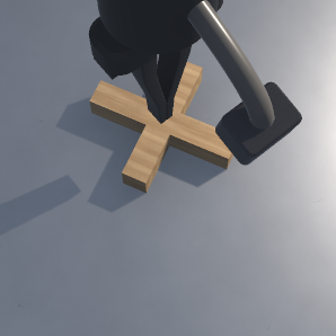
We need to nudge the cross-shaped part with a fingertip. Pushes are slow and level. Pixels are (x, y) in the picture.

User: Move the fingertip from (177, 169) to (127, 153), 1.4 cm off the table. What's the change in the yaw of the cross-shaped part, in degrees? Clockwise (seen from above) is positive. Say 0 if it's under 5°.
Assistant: 30
